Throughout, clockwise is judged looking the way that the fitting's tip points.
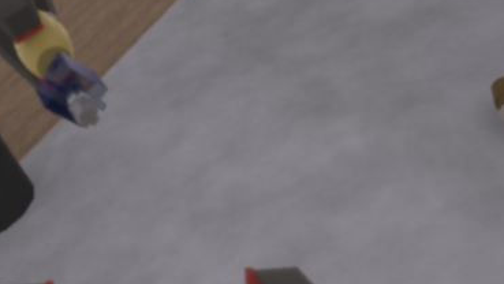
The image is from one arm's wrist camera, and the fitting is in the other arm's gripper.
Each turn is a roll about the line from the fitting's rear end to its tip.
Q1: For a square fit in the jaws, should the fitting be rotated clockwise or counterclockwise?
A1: Counterclockwise
